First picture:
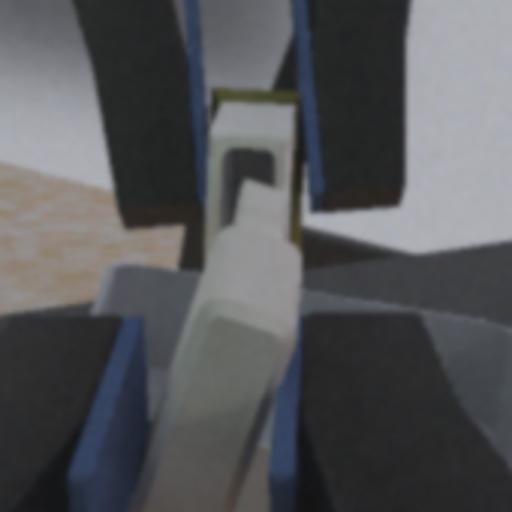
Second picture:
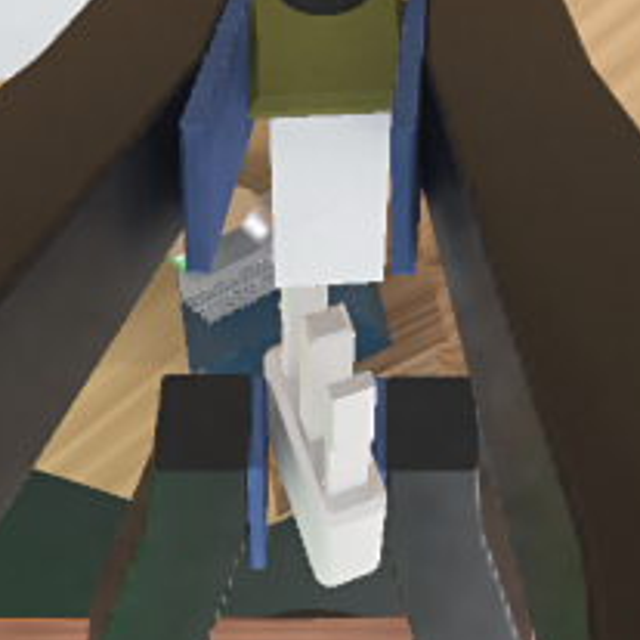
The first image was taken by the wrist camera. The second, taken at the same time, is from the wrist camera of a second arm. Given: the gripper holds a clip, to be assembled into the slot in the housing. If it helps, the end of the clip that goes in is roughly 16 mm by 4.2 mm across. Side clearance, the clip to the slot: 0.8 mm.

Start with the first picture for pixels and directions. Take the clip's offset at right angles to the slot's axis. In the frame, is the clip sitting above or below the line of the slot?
Above
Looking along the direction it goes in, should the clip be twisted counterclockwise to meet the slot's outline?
Yes.
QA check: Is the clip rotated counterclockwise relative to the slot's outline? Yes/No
No
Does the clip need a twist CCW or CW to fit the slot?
It needs a 16° twist CCW.
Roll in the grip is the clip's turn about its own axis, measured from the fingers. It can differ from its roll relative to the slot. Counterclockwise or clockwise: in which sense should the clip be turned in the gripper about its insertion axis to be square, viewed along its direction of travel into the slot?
Counterclockwise
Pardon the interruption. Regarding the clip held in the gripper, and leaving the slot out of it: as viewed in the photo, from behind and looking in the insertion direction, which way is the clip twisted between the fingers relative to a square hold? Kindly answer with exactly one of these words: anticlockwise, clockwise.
clockwise
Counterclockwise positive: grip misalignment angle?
-21°
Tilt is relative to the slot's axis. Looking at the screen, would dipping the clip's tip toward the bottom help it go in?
Yes
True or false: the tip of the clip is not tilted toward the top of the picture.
False
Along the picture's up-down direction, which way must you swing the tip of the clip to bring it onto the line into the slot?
Downward
